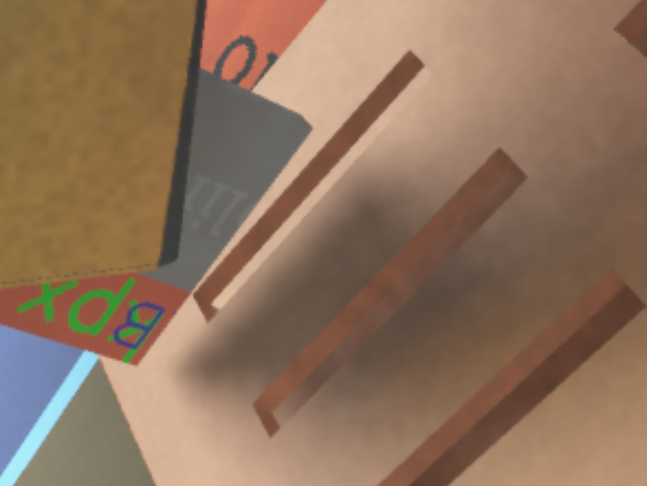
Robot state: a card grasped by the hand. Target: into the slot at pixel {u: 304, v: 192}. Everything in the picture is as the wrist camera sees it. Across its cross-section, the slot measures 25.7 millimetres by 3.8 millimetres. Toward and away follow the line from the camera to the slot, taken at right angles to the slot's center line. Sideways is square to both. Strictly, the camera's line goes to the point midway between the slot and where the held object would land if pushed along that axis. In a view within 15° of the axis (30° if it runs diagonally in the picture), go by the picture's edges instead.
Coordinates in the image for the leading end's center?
(216, 246)
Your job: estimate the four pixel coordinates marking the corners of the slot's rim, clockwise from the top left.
(409, 48), (433, 74), (207, 323), (192, 294)
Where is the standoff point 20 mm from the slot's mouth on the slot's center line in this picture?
(113, 87)
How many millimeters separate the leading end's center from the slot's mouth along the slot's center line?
3.3 mm
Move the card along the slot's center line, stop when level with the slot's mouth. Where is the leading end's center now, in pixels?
(245, 260)
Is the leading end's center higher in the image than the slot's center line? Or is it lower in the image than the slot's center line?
Lower
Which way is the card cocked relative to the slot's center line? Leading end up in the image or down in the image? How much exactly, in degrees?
Up, 4°
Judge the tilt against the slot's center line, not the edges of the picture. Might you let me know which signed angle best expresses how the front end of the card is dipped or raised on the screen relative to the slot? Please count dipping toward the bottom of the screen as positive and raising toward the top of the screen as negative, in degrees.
-4°
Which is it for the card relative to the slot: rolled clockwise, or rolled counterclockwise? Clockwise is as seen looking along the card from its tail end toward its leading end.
Counterclockwise
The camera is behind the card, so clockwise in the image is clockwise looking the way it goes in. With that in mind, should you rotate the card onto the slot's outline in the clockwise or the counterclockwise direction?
Rotate it in the clockwise direction.
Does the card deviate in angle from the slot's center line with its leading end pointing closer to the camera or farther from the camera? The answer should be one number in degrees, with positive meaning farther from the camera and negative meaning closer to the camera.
2
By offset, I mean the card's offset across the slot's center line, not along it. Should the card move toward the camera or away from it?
toward
